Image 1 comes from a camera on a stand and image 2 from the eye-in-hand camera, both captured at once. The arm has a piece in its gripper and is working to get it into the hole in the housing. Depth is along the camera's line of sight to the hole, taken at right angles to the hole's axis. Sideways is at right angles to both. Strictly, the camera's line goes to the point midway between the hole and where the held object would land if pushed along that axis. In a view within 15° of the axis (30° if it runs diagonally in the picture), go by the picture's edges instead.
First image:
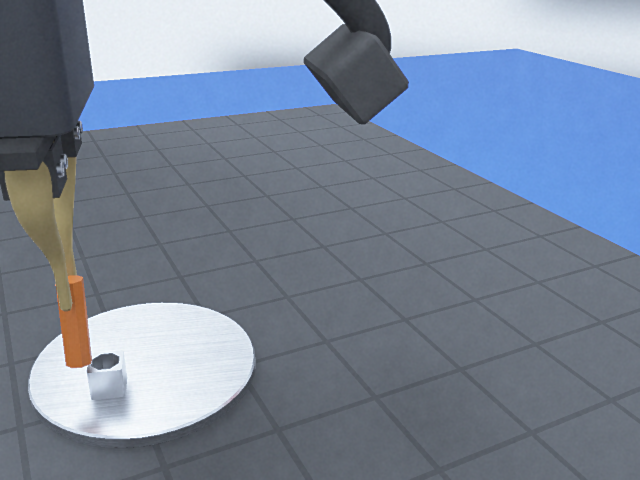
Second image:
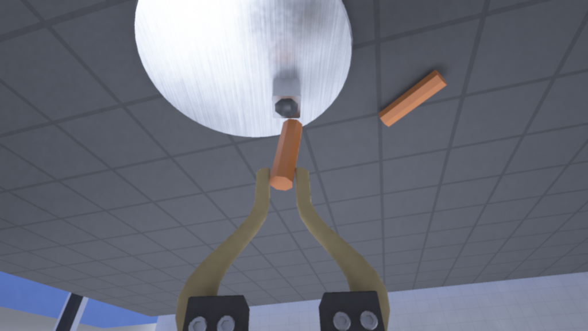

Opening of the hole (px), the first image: (105, 361)
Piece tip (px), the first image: (79, 362)
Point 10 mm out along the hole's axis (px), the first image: (102, 342)
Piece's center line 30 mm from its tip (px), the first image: (71, 295)
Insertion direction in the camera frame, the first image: [-0.02, 0.89, 0.45]
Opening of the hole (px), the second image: (286, 107)
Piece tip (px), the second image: (292, 126)
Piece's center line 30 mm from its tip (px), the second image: (283, 171)
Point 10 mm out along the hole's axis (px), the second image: (286, 121)
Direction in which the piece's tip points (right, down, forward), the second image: [0.13, -0.76, 0.64]
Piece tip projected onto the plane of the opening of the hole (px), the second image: (292, 122)
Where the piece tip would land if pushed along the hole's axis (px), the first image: (80, 368)
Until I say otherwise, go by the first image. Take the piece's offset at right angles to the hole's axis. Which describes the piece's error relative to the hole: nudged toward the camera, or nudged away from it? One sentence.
It's nudged toward the camera.
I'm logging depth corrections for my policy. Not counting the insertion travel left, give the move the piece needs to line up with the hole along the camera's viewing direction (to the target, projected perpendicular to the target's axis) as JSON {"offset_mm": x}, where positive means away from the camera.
{"offset_mm": 1.2}
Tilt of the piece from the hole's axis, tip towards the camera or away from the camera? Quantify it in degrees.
Towards, 9°
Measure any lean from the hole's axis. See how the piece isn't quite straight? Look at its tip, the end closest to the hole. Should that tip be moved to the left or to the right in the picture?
Right
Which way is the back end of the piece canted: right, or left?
It's canted right.
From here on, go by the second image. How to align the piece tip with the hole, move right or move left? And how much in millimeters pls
Left, 2.9 mm
